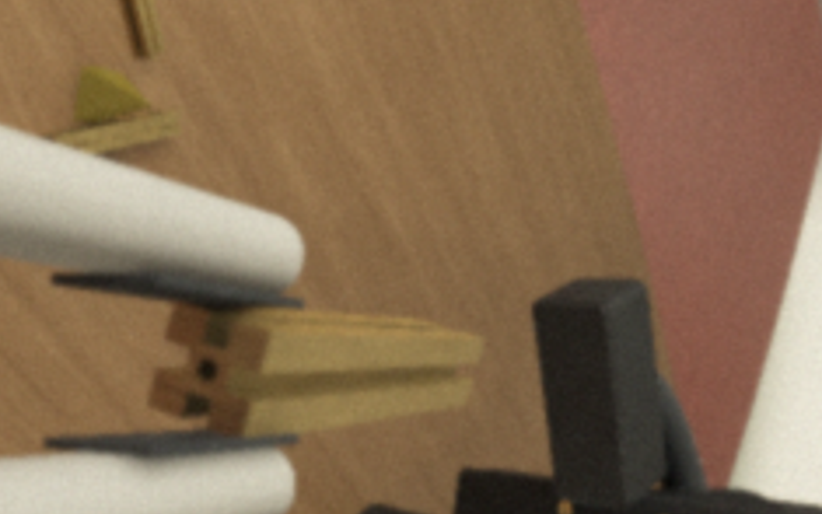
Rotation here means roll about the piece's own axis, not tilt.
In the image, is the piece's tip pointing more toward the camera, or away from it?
away
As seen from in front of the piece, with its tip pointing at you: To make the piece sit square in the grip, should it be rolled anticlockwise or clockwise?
clockwise
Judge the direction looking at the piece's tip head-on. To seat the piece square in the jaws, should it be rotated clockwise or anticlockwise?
clockwise
